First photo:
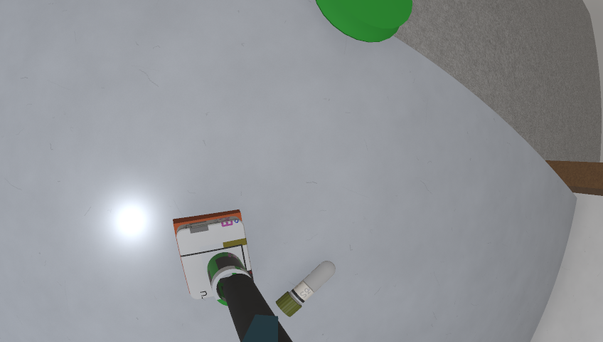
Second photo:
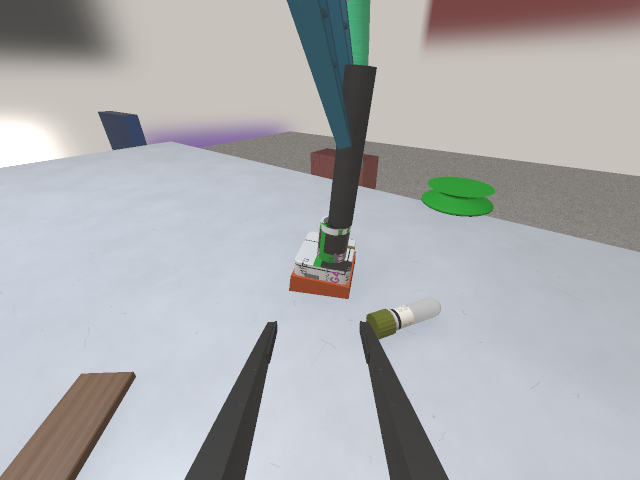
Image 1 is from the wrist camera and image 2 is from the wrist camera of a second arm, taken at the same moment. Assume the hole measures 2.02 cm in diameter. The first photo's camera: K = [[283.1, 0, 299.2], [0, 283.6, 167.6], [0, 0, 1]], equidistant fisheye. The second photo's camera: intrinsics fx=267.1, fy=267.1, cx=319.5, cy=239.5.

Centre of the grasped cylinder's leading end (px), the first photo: (238, 288)
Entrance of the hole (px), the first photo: (233, 288)
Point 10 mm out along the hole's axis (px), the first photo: (236, 295)
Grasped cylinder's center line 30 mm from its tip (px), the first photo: (249, 311)
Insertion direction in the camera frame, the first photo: [-0.39, -0.03, 0.92]
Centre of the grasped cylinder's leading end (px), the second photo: (340, 222)
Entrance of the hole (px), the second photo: (336, 221)
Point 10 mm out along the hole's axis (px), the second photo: (337, 210)
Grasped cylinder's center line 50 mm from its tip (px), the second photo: (348, 158)
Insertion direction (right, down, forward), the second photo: [-0.09, 0.85, 0.52]
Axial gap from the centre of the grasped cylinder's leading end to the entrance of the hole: 0 mm
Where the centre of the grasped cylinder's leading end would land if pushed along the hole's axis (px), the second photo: (340, 222)
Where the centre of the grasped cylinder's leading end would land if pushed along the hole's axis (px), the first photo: (238, 287)
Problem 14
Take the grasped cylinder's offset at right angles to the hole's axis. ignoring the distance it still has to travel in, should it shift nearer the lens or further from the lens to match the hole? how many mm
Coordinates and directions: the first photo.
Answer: nearer the lens, 1 mm
